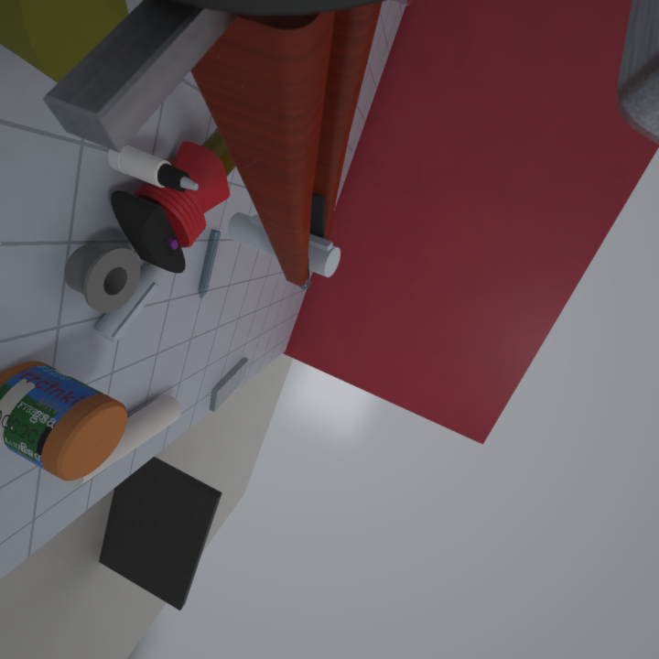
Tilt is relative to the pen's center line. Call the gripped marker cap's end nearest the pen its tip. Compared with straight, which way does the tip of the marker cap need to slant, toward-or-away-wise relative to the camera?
Toward the camera
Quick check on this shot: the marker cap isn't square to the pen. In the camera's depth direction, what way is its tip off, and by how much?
Away from the camera, 12°
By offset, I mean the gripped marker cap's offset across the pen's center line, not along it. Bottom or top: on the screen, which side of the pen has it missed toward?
bottom
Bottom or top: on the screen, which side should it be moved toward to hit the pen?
top
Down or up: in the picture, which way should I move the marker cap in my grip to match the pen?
up
